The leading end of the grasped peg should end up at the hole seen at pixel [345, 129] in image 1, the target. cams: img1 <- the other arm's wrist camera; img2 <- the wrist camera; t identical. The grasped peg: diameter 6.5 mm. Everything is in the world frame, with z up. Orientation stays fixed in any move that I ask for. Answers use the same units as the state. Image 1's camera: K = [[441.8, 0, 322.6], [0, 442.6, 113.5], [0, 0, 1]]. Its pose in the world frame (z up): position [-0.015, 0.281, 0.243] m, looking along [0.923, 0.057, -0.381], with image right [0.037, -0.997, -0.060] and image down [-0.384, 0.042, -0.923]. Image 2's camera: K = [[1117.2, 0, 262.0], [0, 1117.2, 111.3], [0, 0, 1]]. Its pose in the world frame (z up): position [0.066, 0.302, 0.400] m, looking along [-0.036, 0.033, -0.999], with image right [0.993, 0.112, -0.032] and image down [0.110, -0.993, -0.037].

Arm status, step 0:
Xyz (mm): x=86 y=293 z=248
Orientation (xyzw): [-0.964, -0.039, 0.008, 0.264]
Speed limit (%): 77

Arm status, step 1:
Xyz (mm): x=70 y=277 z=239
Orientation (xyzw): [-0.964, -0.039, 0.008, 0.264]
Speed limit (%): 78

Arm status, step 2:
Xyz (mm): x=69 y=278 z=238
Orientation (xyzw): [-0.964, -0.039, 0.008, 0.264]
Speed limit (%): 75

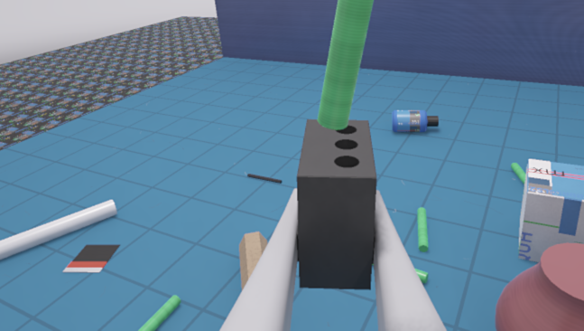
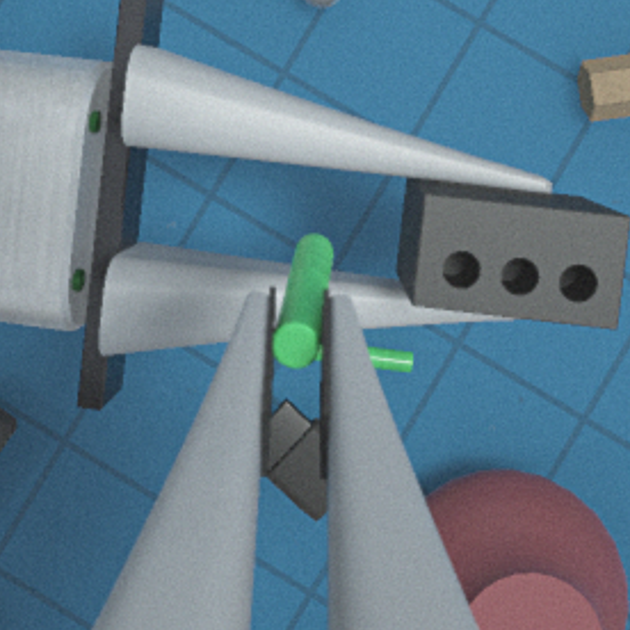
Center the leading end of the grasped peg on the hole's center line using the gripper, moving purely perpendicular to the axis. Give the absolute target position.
x=121 y=274 z=238

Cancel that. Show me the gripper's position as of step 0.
x=86 y=293 z=248

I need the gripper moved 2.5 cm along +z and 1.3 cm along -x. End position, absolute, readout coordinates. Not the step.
x=56 y=278 z=263
